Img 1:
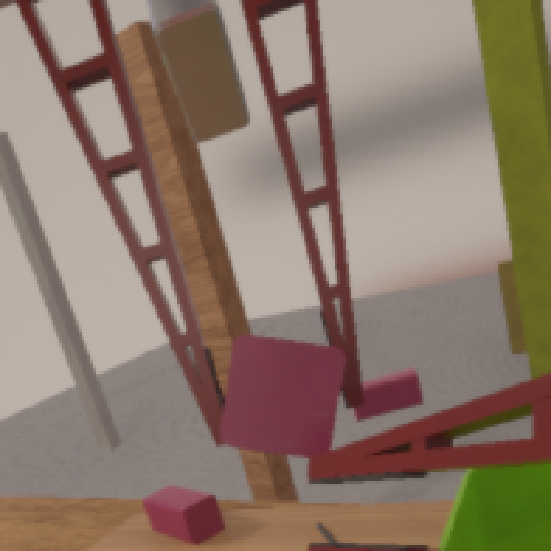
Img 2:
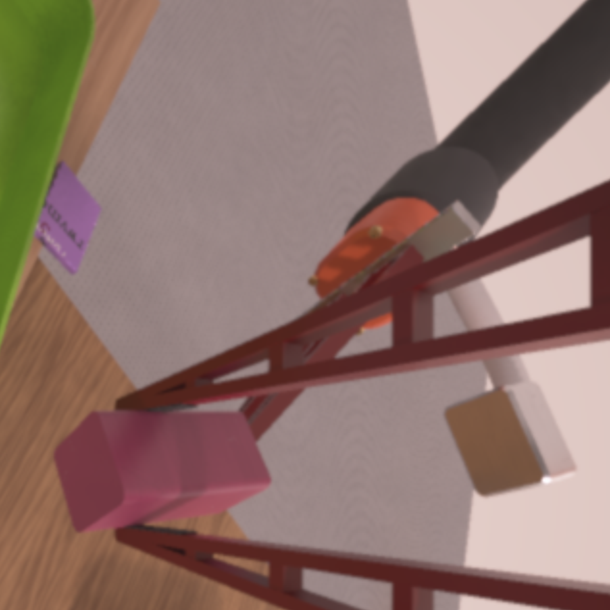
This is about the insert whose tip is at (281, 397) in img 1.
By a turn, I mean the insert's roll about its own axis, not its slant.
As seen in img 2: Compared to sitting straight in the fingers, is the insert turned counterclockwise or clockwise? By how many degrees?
counterclockwise, 24°
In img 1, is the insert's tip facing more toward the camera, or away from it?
toward
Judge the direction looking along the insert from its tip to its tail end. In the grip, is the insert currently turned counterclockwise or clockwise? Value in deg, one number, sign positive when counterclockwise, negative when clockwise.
-24
